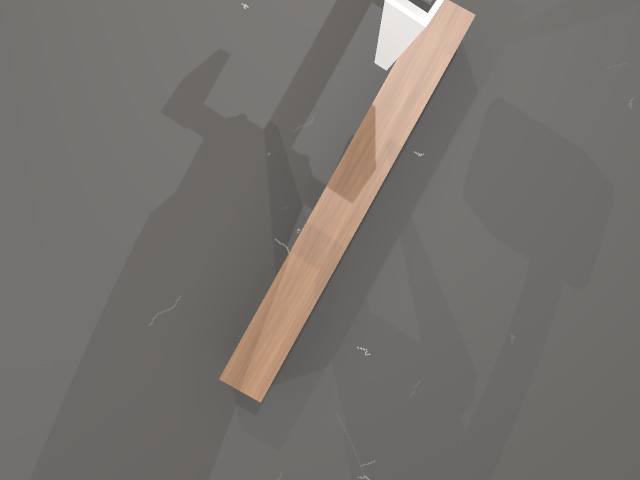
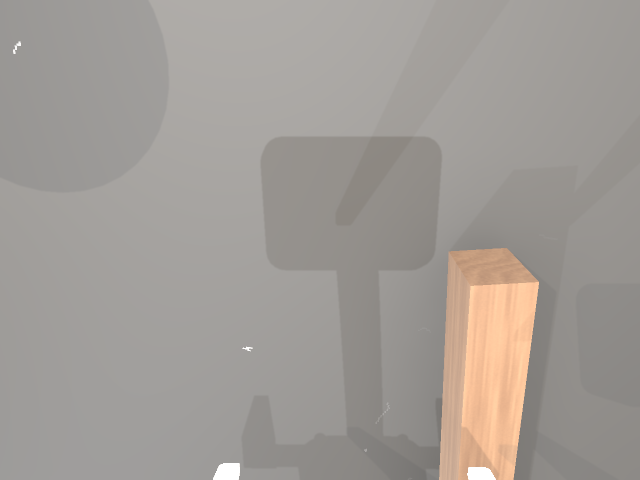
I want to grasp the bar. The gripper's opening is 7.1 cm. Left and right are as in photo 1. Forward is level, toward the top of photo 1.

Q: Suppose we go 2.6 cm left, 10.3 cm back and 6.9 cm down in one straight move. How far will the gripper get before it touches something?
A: About 5.1 cm
